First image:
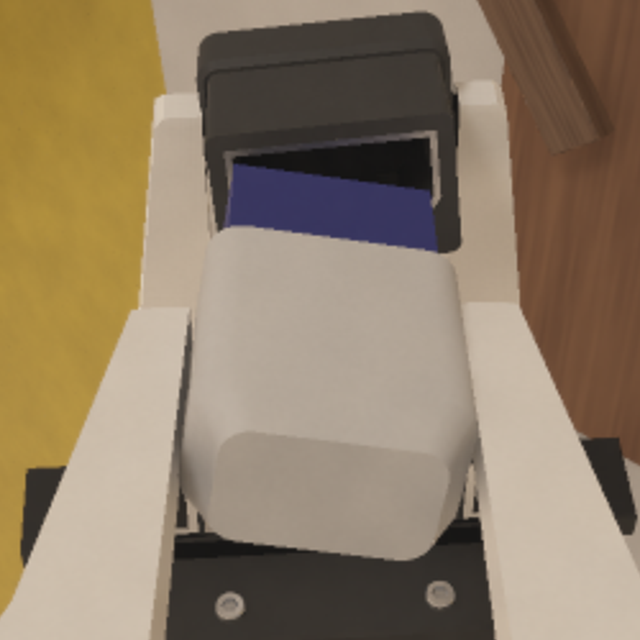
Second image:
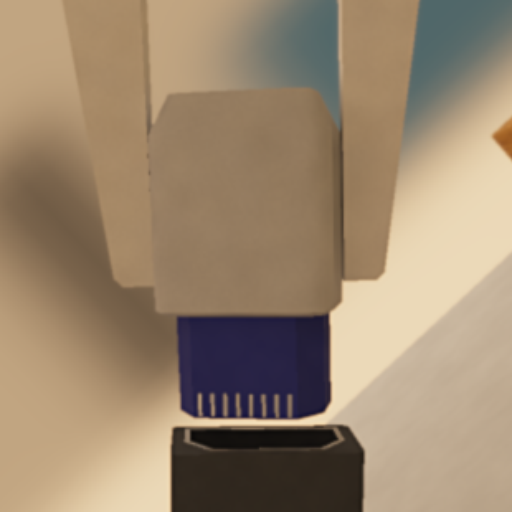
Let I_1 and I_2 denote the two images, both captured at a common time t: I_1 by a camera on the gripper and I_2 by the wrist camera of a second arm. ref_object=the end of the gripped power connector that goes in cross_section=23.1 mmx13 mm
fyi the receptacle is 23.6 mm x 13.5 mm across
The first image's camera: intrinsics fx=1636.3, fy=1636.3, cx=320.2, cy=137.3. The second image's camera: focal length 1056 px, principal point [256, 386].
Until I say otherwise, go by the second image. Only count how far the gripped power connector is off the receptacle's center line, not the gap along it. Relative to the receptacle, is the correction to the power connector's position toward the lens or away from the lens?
Away from the lens

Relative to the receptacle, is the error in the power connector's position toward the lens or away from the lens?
Toward the lens

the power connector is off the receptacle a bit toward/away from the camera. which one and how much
toward, 0.9 mm

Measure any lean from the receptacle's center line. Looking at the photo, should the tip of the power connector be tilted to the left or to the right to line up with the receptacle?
To the left.

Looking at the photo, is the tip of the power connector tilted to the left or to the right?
To the right.

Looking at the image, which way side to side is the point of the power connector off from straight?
Right

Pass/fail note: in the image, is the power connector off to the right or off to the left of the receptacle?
Off to the left

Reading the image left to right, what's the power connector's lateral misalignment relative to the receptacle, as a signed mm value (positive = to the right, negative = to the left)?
-1.7 mm
